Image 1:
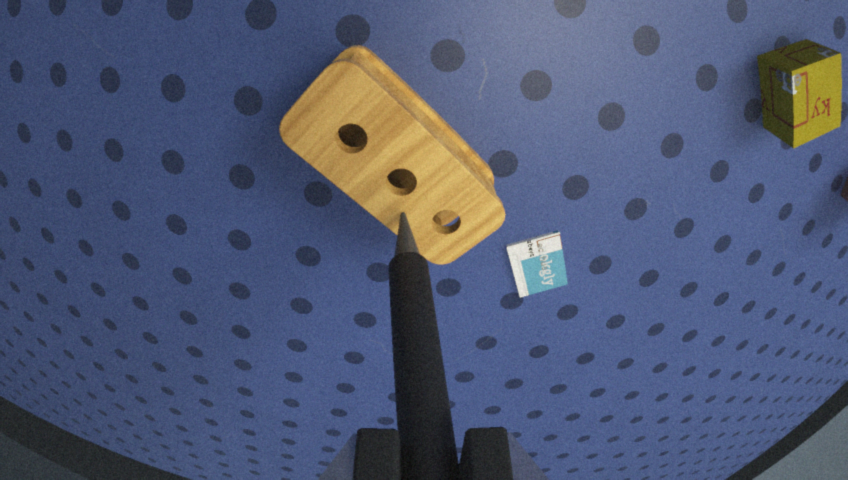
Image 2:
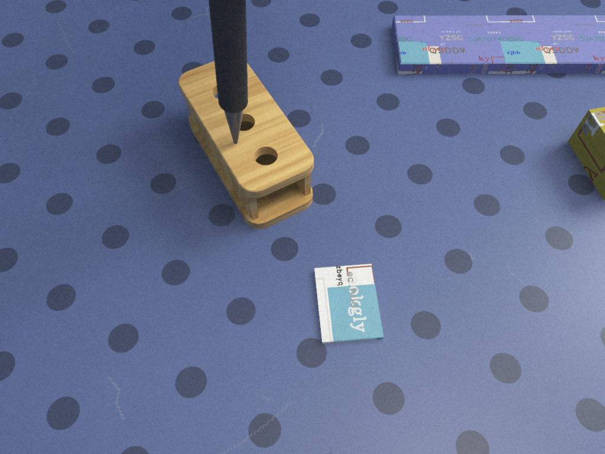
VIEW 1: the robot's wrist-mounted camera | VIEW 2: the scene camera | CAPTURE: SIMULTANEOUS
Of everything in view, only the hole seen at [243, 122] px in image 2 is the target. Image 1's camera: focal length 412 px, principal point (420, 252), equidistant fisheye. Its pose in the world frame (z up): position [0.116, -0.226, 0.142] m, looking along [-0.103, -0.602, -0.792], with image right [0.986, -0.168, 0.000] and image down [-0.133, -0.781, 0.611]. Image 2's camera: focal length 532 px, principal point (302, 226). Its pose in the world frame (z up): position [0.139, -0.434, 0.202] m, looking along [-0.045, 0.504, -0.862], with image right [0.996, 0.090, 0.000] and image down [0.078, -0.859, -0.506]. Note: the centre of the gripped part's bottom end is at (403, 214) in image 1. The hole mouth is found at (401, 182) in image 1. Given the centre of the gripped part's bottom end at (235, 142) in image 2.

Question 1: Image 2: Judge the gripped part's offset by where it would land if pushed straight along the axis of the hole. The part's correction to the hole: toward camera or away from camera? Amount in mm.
Away from camera, 10.5 mm.
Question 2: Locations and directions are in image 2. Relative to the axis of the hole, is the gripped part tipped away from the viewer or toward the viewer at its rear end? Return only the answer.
toward
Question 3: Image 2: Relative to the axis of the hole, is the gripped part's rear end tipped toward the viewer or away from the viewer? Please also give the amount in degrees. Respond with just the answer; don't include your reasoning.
4° toward
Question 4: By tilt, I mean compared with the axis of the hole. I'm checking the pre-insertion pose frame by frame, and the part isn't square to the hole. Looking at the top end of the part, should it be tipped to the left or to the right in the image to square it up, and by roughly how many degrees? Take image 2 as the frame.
To the left, about 4°
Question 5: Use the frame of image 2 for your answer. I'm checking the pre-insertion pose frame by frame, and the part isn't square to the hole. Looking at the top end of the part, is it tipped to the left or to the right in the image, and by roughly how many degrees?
To the right, about 4°
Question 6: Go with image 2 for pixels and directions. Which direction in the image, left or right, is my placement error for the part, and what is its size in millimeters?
Left, 4.6 mm
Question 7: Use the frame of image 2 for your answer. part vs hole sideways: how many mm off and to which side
4.6 mm, left
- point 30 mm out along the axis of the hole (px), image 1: (396, 239)
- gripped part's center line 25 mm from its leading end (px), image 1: (408, 265)
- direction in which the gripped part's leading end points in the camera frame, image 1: [-0.09, -0.64, 0.77]
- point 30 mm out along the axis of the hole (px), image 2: (236, 68)
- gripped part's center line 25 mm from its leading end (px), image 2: (233, 102)
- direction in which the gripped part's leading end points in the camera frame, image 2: [-0.08, 0.45, 0.89]
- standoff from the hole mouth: 0.2 mm
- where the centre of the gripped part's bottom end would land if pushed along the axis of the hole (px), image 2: (235, 142)
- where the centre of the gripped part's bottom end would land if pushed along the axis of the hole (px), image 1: (403, 213)
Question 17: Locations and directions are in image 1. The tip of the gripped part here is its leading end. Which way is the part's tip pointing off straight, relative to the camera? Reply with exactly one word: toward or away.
toward
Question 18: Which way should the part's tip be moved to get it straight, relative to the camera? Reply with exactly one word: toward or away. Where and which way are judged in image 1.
away
